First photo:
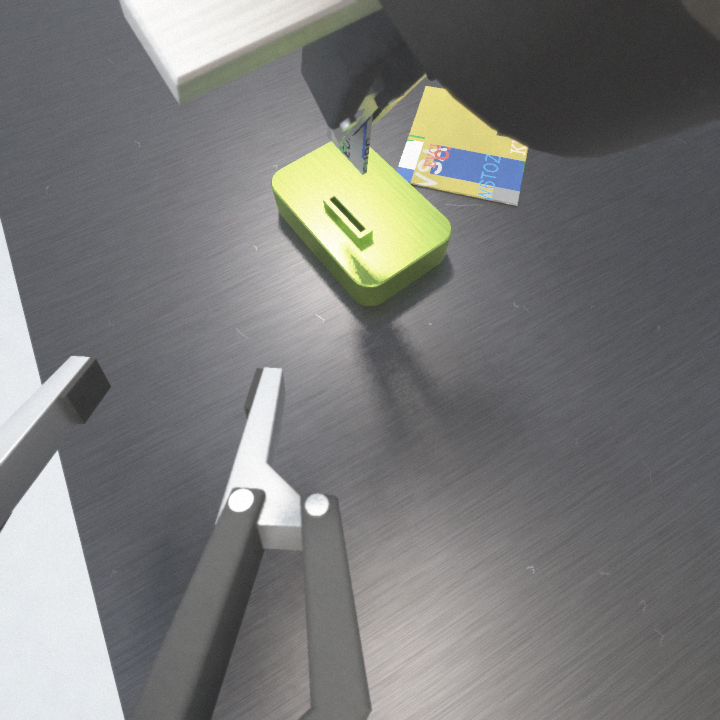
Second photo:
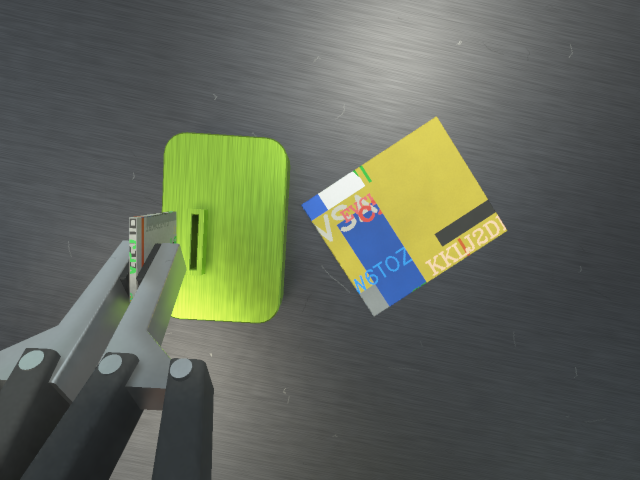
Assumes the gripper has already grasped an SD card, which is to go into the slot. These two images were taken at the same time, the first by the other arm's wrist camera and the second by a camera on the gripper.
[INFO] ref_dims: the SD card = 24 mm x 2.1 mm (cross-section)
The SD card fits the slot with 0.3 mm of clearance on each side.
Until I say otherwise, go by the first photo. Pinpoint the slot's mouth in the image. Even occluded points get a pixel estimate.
(347, 213)
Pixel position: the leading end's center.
(346, 155)
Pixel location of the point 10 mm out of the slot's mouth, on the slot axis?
(346, 197)
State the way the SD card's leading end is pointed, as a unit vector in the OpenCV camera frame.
[-0.07, 0.34, 0.94]
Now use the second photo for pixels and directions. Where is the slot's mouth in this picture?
(193, 242)
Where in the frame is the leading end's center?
(173, 244)
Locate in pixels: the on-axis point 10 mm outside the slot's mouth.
(185, 243)
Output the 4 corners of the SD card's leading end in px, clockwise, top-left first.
(170, 211), (176, 211), (176, 276), (170, 276)
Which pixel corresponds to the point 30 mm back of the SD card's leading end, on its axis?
(136, 259)
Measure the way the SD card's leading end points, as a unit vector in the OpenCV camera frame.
[-0.06, -0.14, 0.99]
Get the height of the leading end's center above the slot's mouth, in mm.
29.4 mm
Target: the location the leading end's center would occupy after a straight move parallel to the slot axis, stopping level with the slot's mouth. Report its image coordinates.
(199, 239)
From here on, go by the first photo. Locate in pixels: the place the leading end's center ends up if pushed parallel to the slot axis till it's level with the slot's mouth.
(349, 209)
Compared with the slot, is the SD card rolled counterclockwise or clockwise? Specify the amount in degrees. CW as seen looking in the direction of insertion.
0 degrees
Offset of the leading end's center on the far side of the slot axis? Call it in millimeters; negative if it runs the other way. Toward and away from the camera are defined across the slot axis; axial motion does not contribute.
2.6
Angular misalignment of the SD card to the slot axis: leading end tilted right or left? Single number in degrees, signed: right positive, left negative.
-5
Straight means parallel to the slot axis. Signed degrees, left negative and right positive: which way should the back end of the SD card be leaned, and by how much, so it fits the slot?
-5°
